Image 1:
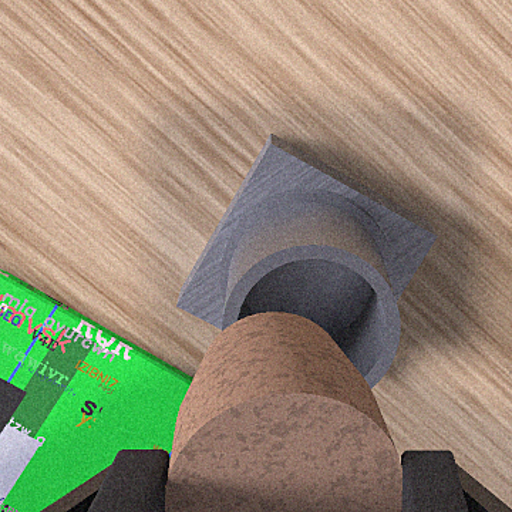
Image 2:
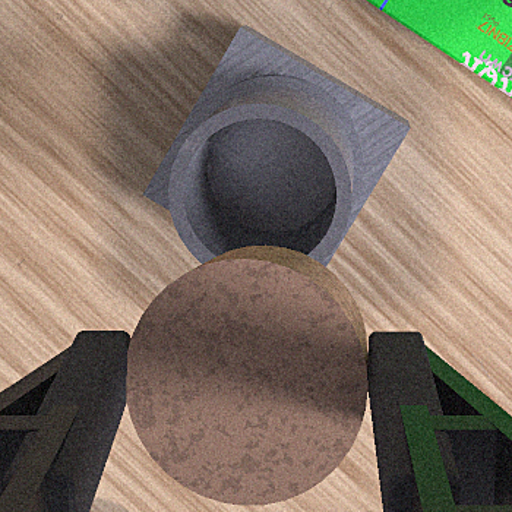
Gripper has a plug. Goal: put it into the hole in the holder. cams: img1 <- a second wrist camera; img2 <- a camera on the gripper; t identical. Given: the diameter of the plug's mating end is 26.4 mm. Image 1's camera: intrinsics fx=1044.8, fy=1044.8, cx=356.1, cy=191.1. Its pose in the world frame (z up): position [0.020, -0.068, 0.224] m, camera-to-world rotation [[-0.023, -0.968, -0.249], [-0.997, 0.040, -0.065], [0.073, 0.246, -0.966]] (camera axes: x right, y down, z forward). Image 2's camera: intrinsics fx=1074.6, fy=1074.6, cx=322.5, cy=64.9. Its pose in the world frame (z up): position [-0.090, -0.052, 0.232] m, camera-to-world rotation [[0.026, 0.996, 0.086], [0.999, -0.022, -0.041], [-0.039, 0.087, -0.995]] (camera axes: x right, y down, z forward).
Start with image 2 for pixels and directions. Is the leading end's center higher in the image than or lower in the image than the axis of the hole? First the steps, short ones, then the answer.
Leading end at [280, 323], hole at [259, 195]
Gap along the axis ≈ 41.1 mm
Pushed straight in, it lands at [298, 248]
Its miss has a component of 52.6 px down in the image
Scale that way ≈ 5.54 px/mm
Offset = 52.6 / 5.54 = 9.5 mm
Answer: lower
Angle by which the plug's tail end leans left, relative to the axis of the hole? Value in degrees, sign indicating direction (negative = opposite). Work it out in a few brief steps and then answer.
Leading end at [280, 323]
20 mm back along its center line: [256, 361]
If it were straight, that would be at [267, 377]
The difference has a component of 10.3 px left
At about 8.22 px/mm, that's 10.3 / 8.22 = 1.3 mm
Its tail end leans asin(1.3 / 20) = 4° that way, so its leading end points right
Answer: 4
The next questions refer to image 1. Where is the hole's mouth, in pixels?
[311, 330]
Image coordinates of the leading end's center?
[272, 377]
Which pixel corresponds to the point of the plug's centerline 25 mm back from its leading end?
[284, 480]
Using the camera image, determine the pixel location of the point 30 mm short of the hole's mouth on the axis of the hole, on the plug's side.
[317, 402]
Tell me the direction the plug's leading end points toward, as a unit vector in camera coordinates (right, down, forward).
[-0.13, -0.33, 0.93]
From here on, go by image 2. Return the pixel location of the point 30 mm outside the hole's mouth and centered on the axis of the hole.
[240, 236]
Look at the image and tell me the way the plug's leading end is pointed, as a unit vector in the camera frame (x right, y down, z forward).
[0.10, 0.00, 0.99]
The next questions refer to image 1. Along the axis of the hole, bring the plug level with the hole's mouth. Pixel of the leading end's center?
[273, 281]
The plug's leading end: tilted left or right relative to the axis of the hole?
left
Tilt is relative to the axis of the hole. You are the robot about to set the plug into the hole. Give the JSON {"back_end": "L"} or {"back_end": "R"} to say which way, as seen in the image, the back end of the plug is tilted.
{"back_end": "R"}
